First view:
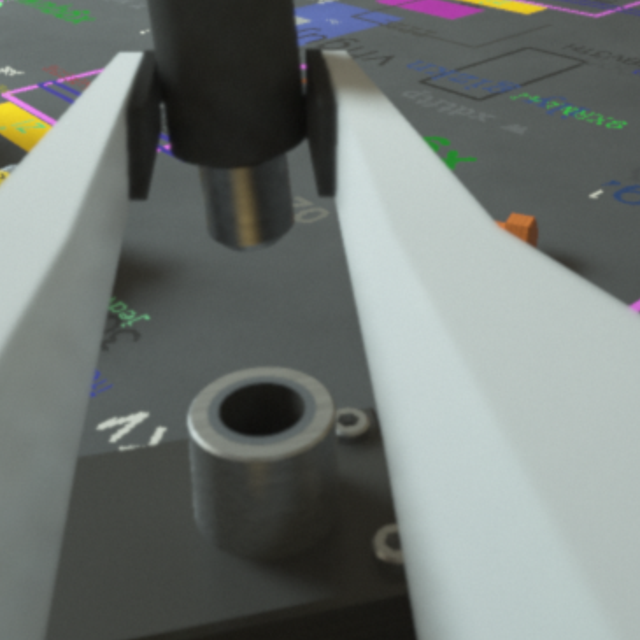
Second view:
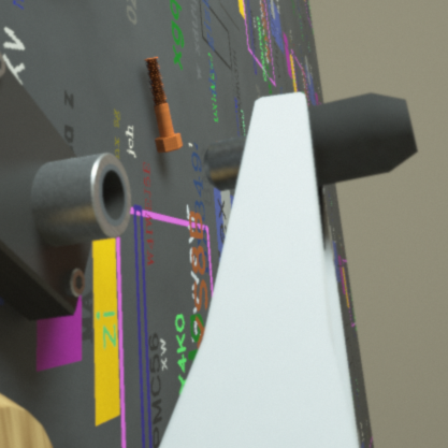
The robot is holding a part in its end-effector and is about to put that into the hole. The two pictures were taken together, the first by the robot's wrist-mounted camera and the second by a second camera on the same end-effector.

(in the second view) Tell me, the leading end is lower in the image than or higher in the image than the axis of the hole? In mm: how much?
3 mm higher
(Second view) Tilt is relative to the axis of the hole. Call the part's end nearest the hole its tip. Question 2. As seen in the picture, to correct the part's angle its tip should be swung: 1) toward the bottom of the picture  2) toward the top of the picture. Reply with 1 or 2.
2
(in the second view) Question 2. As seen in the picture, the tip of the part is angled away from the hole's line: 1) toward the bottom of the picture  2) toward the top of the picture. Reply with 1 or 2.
1
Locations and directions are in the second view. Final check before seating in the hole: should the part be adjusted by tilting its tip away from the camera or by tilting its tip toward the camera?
It should be adjusted by tilting its tip 3° toward the camera.
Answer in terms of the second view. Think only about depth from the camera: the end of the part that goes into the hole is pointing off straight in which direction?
Away from the camera
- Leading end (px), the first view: (252, 236)
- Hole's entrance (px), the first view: (261, 409)
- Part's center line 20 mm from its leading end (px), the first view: (233, 94)
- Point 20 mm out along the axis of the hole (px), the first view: (254, 274)
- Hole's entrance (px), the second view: (113, 194)
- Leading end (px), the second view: (210, 168)
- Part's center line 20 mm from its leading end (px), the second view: (292, 150)
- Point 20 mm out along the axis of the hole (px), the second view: (194, 182)
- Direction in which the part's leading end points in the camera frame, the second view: [-0.95, 0.23, 0.21]
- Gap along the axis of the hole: 23 mm
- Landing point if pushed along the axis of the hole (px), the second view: (117, 183)
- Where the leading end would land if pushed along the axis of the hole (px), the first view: (261, 391)
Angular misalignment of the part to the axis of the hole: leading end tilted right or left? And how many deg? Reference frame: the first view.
4 degrees right
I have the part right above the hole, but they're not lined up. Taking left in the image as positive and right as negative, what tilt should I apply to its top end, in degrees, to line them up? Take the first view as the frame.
-4°
